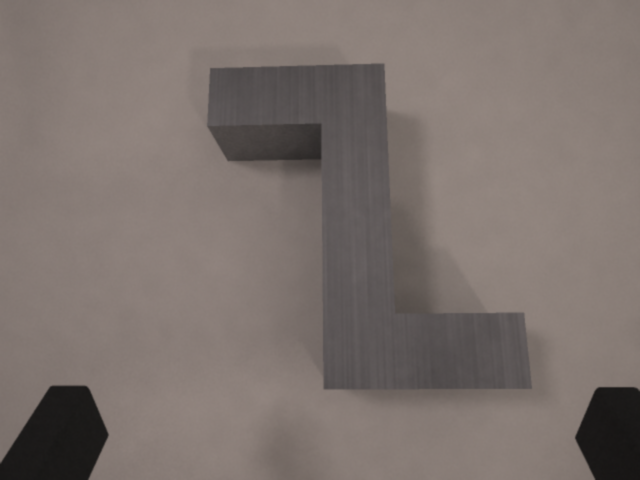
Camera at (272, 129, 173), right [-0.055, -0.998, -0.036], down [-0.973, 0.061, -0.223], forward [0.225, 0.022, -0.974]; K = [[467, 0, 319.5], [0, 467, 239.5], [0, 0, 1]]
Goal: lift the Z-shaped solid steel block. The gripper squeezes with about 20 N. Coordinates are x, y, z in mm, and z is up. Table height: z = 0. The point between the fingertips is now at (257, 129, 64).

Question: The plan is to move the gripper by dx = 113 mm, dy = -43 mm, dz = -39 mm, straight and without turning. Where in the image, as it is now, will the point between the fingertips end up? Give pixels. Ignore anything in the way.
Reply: (438, 55)

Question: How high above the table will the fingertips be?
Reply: 24 mm

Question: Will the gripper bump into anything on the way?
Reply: Yes.

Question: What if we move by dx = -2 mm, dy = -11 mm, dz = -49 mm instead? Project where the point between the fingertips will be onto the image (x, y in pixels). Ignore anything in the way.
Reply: (371, 395)

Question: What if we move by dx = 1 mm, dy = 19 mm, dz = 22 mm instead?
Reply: (232, 428)
